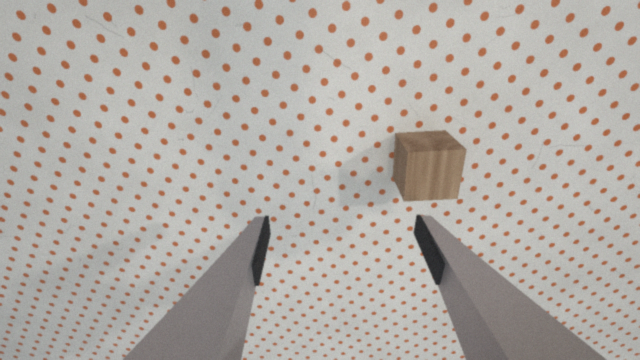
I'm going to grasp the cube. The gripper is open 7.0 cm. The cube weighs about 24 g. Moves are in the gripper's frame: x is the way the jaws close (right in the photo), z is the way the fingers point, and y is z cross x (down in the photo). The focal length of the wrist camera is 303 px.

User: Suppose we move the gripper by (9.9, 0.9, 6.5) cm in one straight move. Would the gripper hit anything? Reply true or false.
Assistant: true
